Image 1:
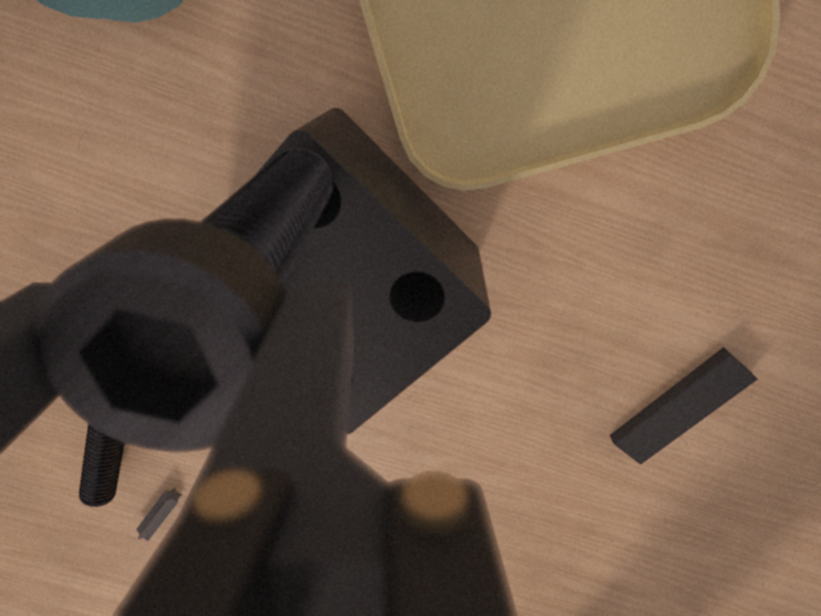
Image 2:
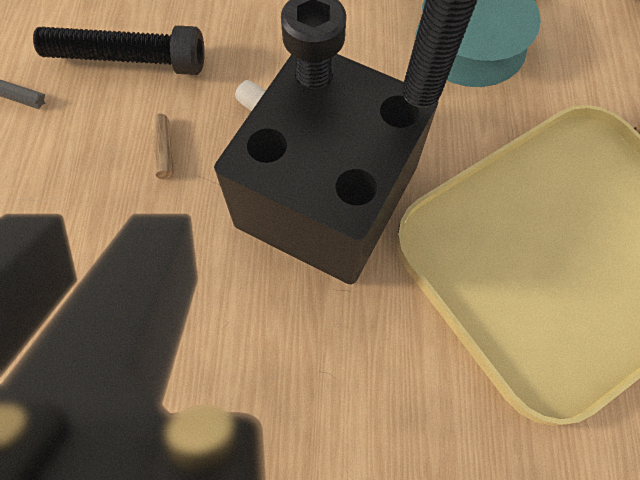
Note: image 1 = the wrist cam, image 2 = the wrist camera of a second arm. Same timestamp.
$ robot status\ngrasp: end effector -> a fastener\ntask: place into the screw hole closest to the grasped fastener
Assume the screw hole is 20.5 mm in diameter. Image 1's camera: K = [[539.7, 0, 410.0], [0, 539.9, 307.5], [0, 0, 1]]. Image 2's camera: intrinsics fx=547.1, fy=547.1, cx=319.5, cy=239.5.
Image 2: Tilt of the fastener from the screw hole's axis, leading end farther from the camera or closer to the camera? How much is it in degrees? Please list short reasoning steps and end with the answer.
If it were straight, the fastener would be seen about 39° from end-on
It's seen about 37° from end-on
Its rear end leans 39 - 37 = 2° closer to the camera, so its leading end points farther from the camera
So: Farther, 2°

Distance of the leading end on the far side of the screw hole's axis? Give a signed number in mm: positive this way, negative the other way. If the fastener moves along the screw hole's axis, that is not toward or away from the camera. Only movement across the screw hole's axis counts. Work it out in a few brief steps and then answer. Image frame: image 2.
Image 2: leading end at (421, 92), screw hole at (399, 111)
Image 1: leading end at (301, 179), screw hole at (311, 199)
Let g be the gap along the axis, d the offset away from image 2's camera, and s the offset to the right in image 2
s ≈ 8.4 mm
In image 2 it looks 11.2 mm out along the axis: 0.6 g + 0.8 d - 0.02 s = 11.2
In image 1 it looks -6.0 mm across the axis (right is positive): -0.99 d - 0.17 s = -6.0
Solving: g = 12.8 mm, d = 4.6 mm
So: 4.6

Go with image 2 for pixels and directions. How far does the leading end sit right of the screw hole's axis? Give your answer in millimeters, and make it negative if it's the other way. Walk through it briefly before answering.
Leading end at (421, 92), screw hole at (399, 111)
Gap along the axis ≈ 12.8 mm
Pushed straight in, it lands at (416, 107)
Its miss has a component of 16.2 px right
Scale that way ≈ 1.91 px/mm
Offset = 16.2 / 1.91 = 8.5 mm
So: 8.5

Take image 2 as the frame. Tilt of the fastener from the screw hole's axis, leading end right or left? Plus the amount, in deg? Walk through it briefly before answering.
Leading end at (421, 92)
50 mm back along its center line: (444, 21)
If it were straight, that would be at (442, 17)
The difference has a component of 3.2 px right
At about 2.4 px/mm, that's 3.2 / 2.4 = 1.3 mm
Its rear end leans asin(1.3 / 50) = 1° that way, so its leading end points left
So: Left, 1°

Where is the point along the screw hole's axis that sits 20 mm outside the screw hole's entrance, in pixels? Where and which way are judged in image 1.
(297, 216)

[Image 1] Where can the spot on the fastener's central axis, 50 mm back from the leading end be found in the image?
(261, 229)

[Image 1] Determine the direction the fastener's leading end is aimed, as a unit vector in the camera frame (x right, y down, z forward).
[0.00, -0.44, 0.90]

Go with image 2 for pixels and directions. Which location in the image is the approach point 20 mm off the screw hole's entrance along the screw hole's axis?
(405, 86)

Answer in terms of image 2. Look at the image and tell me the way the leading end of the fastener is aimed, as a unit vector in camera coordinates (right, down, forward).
[-0.02, 0.34, 0.94]

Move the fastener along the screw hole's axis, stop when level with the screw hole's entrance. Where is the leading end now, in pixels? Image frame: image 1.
(310, 170)

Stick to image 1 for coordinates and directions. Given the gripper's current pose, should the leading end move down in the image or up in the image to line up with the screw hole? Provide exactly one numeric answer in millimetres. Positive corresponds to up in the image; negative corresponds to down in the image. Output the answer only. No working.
-9.6

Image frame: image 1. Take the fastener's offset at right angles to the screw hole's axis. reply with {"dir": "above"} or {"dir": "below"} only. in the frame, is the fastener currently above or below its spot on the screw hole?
{"dir": "above"}
